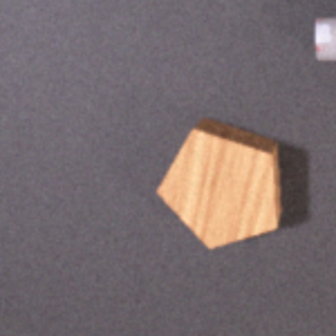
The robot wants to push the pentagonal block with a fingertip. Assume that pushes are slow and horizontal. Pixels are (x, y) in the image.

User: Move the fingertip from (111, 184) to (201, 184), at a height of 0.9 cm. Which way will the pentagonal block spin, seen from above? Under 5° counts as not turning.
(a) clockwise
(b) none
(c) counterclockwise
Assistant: b

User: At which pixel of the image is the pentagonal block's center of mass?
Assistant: (225, 184)

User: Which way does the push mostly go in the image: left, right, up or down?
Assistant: right
